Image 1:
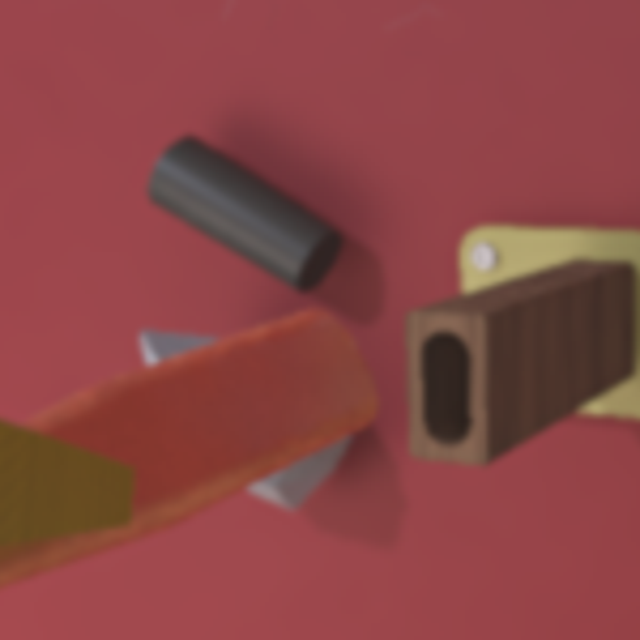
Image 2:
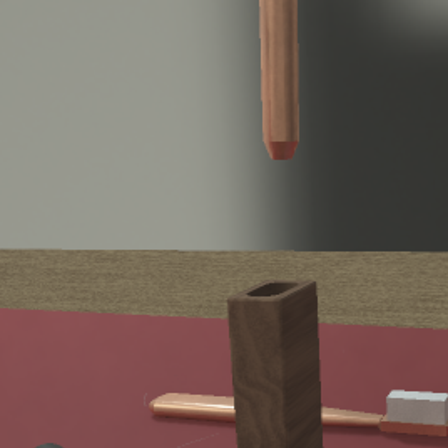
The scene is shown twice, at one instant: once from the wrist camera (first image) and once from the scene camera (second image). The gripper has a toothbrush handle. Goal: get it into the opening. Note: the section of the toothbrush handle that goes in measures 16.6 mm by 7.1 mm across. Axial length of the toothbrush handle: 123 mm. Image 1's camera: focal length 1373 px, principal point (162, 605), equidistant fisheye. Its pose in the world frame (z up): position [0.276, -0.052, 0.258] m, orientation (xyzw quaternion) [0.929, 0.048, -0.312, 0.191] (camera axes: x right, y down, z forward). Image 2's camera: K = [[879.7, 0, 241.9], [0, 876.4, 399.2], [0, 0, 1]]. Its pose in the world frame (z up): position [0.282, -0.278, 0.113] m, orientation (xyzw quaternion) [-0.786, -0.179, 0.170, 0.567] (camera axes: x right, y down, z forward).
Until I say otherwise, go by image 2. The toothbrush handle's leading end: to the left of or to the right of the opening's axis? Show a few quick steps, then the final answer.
Leading end at (281, 158), opening at (273, 289)
Gap along the axis ≈ 28.4 mm
Pushed straight in, it lands at (287, 281)
Its miss has a component of 14.5 px right
Scale that way ≈ 4.3 px/mm
Offset = 14.5 / 4.3 = 3.4 mm
=> right

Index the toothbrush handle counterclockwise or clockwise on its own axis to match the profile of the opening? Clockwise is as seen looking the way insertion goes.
clockwise

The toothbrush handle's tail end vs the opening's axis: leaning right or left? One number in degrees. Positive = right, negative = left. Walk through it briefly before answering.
Leading end at (281, 158)
30 mm back along its center line: (278, 15)
If it were straight, that would be at (274, 16)
The difference has a component of 4.1 px right
At about 4.62 px/mm, that's 4.1 / 4.62 = 0.9 mm
Its tail end leans asin(0.9 / 30) = 2° that way, so its leading end points left
=> 2

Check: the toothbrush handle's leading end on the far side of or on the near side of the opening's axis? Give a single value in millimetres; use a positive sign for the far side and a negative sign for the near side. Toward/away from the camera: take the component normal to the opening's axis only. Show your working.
Image 2: leading end at (281, 158), opening at (273, 289)
Image 1: leading end at (349, 362), opening at (446, 388)
Let g be the gap along the axis, d the offset away from image 2's camera, and s the offset to the right in image 2
s ≈ 3.4 mm
In image 2 it looks 29.5 mm out along the axis: 0.98 g + 0.18 d = 29.5
In image 1 it looks -8.3 mm across the axis (down is positive): -1.0 d + 0.05 s = -8.3
Solving: g = 28.5 mm, d = 8.5 mm
=> 8.5

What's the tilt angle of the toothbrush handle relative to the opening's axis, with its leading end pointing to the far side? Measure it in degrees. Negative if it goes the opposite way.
1

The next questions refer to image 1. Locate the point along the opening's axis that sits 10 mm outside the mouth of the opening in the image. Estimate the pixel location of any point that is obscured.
(416, 402)

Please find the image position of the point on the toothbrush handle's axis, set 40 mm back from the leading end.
(176, 436)

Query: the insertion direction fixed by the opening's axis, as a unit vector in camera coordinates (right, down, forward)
[0.60, -0.32, 0.73]

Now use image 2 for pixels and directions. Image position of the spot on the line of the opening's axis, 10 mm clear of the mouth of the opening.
(270, 245)

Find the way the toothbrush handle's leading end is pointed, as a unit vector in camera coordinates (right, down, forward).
[0.04, 0.95, 0.32]

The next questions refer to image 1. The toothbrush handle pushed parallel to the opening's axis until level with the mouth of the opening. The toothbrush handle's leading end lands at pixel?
(443, 328)
